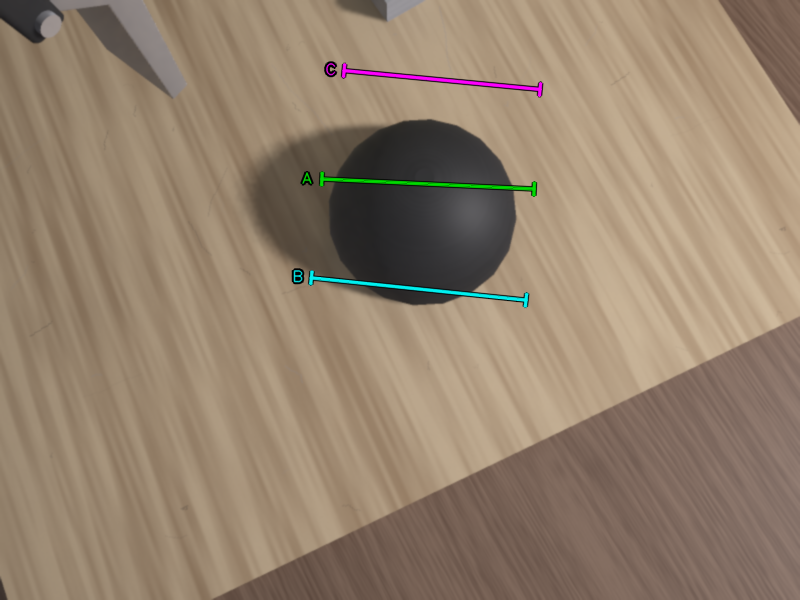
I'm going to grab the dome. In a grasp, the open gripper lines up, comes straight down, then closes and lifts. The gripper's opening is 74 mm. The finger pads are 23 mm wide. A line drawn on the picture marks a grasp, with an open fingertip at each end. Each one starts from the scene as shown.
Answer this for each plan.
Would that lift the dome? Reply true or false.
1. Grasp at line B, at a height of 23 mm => false
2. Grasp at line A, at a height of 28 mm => false
